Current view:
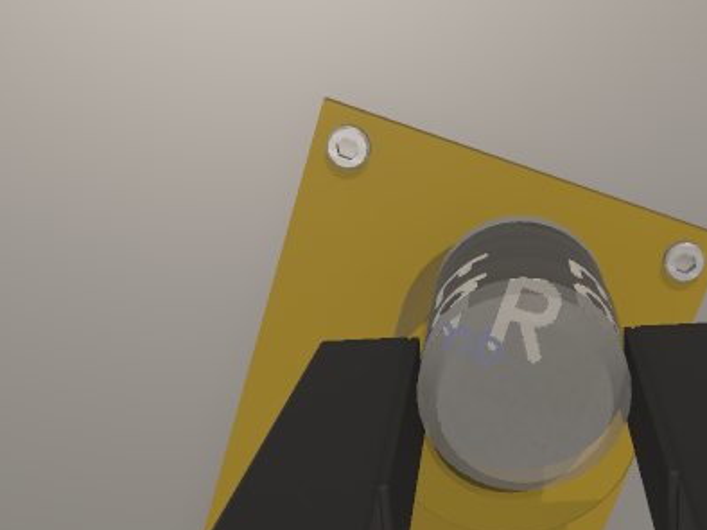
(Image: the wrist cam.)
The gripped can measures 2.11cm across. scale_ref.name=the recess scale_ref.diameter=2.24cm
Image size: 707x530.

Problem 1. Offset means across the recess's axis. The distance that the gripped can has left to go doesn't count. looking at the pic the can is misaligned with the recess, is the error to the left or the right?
to the right
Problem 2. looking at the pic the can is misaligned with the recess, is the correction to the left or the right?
to the left
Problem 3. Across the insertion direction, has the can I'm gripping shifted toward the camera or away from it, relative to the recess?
It has shifted toward the camera.
